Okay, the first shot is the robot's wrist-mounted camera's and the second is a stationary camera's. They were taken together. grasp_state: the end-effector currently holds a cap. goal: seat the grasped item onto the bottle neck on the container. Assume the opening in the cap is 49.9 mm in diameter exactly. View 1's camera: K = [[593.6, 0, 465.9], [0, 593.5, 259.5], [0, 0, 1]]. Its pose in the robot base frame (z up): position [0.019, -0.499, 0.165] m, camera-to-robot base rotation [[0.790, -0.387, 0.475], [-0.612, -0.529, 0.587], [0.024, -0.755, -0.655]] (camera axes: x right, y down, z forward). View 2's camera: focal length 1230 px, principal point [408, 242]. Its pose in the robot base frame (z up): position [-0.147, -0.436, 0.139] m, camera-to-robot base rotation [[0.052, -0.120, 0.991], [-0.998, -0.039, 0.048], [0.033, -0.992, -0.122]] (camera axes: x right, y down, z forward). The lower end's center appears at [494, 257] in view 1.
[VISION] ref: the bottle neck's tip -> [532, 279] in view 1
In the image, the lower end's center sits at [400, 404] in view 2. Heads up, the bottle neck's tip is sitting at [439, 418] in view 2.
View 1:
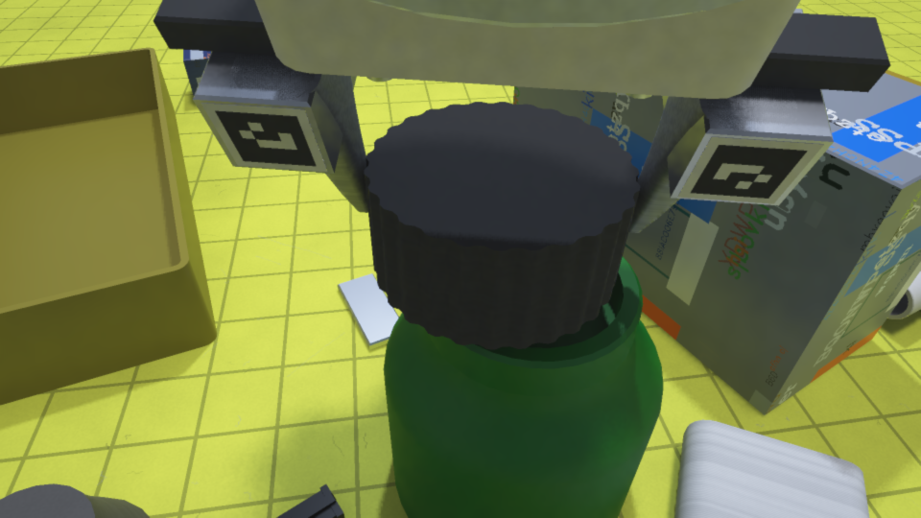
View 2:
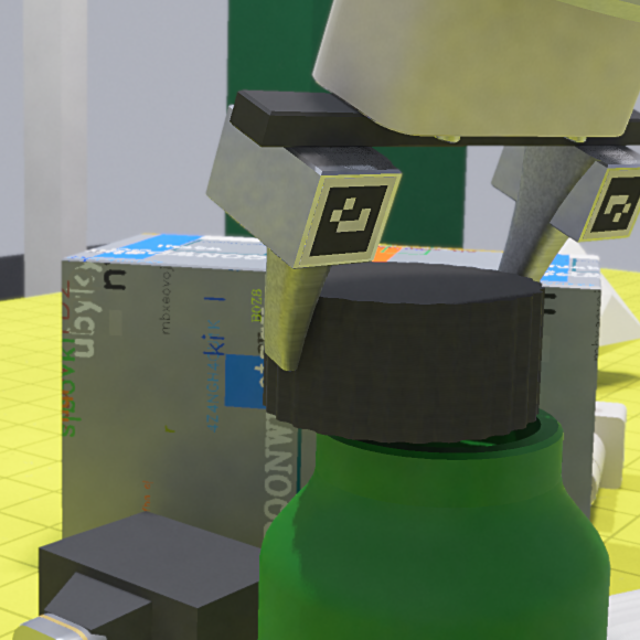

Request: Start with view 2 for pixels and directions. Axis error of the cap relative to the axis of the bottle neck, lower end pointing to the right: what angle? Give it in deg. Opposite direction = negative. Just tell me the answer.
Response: -0.2
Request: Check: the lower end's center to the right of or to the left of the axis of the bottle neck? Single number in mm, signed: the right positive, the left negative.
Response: -7.8
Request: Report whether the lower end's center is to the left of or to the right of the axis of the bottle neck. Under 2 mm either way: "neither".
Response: left
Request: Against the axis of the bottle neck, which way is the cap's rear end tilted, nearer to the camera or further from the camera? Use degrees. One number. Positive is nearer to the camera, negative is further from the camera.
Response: -0.2
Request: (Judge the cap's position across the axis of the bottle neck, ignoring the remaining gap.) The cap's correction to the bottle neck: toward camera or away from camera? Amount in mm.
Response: Away from camera, 4.9 mm.
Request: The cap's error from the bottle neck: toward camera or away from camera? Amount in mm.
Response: Toward camera, 4.9 mm.
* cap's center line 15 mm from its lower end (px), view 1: [498, 202]
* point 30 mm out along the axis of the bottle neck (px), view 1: [548, 164]
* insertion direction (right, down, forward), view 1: [-0.02, 0.75, 0.66]
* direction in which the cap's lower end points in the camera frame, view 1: [-0.03, 0.75, 0.66]
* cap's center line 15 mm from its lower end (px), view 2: [403, 328]
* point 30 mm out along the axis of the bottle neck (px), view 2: [445, 269]
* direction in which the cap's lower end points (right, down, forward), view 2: [-0.04, 0.99, 0.12]
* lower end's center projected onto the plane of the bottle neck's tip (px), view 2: [400, 423]
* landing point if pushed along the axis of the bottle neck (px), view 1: [493, 270]
